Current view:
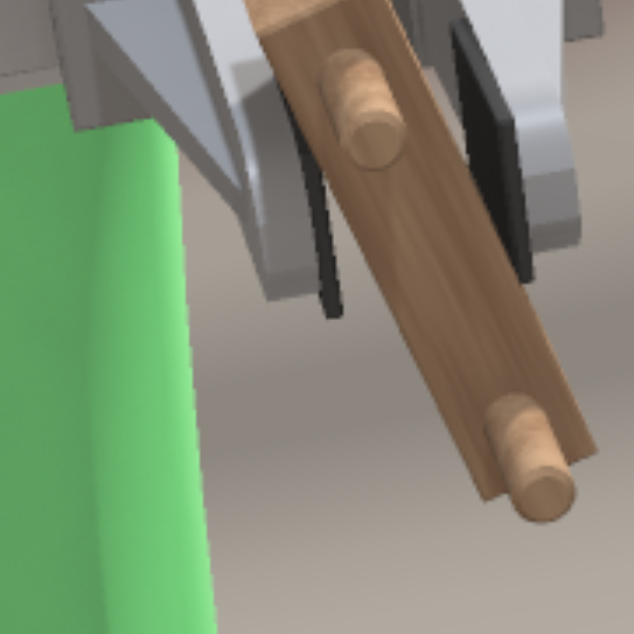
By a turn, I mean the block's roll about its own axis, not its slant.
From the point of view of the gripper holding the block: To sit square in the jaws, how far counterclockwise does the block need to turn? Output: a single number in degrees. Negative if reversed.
16
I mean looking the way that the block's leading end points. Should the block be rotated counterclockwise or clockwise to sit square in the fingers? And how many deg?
16° counterclockwise
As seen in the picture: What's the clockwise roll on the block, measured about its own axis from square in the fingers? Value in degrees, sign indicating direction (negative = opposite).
-16
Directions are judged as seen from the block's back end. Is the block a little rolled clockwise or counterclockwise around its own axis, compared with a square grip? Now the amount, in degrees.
16° clockwise
